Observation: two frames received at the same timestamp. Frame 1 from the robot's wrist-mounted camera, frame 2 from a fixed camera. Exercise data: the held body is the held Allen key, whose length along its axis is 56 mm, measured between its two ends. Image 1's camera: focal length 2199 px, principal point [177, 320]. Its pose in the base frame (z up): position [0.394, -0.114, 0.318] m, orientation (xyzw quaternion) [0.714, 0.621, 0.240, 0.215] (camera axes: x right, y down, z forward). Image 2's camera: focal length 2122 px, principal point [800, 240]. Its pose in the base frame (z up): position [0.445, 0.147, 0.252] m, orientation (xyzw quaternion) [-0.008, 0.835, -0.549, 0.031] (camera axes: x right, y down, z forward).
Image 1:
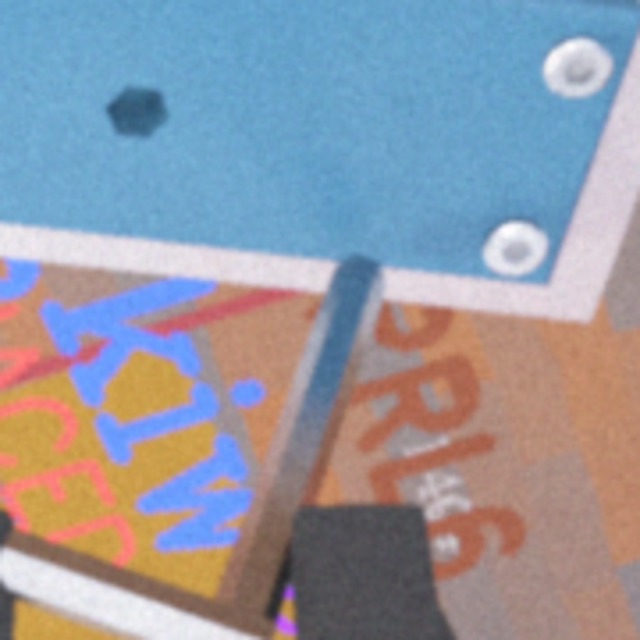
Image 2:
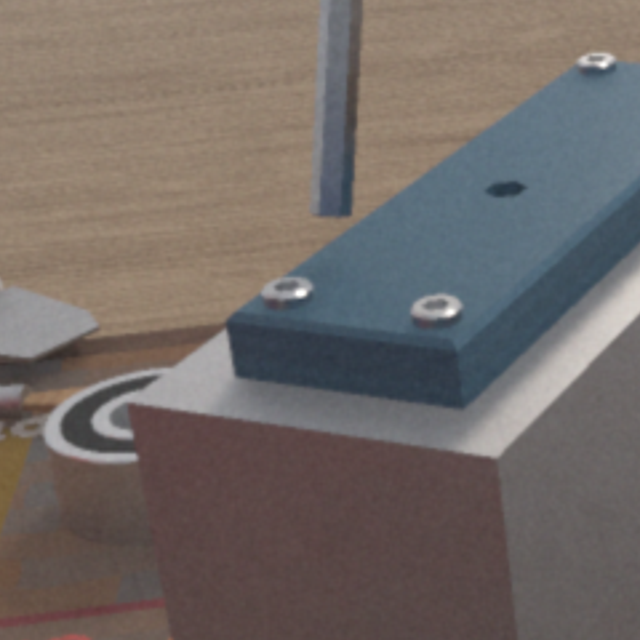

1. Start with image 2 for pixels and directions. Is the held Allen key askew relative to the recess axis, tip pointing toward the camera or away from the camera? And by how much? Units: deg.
Toward, 16°

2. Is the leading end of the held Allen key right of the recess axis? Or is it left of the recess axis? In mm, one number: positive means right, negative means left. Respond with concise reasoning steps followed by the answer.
Tip at [330, 216], recess at [505, 189]
Gap along the axis ≈ 4.5 mm
Pushed straight in, it lands at [335, 248]
Its miss has a component of 175.9 px left
Scale that way ≈ 7.73 px/mm
Offset = 175.9 / 7.73 = 22.8 mm
Answer: -22.8

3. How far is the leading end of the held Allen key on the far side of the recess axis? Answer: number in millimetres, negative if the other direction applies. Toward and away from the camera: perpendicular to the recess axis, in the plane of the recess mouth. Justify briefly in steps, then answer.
Image 2: tip at [330, 216], recess at [505, 189]
Image 1: tip at [361, 274], recess at [137, 112]
Let g be the gap along the axis, d the offset away from image 2's camera, and s the offset to the right in image 2
s ≈ -22.8 mm
In image 2 it looks -1.2 mm out along the axis: 0.93 g + 0.36 d + 0.02 s = -1.2
In image 1 it looks 19.4 mm across the axis (right is positive): -0.96 d - 0.28 s = 19.4
Solving: g = 4.4 mm, d = -13.6 mm
Answer: -13.6

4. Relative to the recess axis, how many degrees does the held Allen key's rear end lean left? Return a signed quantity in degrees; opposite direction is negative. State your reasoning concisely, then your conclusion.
Tip at [330, 216]
20 mm back along its center line: [338, 58]
If it were straight, that would be at [309, 66]
The difference has a component of 28.4 px right
At about 8.22 px/mm, that's 28.4 / 8.22 = 3.5 mm
Its rear end leans asin(3.5 / 20) = 10° that way, so its tip points left
Answer: -10
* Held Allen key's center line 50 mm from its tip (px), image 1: [244, 613]
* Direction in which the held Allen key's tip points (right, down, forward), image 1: [0.25, -0.54, 0.81]
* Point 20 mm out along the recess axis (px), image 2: [490, 48]
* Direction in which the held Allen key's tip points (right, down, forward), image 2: [-0.07, 0.99, 0.10]
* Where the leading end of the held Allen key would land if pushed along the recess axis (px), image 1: [354, 247]

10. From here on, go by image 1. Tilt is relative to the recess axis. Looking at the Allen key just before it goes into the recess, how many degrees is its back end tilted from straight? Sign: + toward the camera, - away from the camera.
+7°

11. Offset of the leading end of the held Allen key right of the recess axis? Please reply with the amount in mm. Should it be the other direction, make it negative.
+17.8

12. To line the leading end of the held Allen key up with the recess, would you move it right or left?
Left

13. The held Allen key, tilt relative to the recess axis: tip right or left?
Right

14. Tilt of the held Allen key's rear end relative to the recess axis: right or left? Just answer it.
Left
